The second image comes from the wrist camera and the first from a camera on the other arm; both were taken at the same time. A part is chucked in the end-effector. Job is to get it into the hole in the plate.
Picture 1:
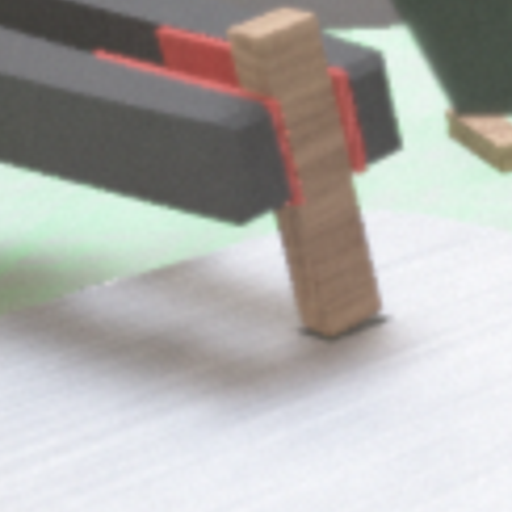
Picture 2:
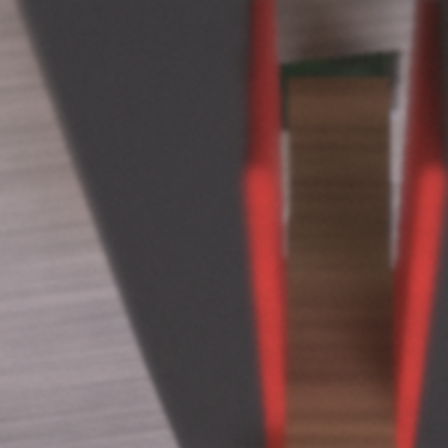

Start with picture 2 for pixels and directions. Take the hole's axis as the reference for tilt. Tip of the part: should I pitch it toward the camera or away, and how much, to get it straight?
Away, 2°
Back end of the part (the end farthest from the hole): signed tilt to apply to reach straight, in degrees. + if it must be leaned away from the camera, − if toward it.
-2°
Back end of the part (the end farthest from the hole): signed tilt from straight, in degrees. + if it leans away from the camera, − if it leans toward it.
2°
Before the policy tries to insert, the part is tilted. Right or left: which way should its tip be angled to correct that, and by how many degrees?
Left, 9 degrees
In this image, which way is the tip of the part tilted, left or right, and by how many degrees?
Right, 9 degrees
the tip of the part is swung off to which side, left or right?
right
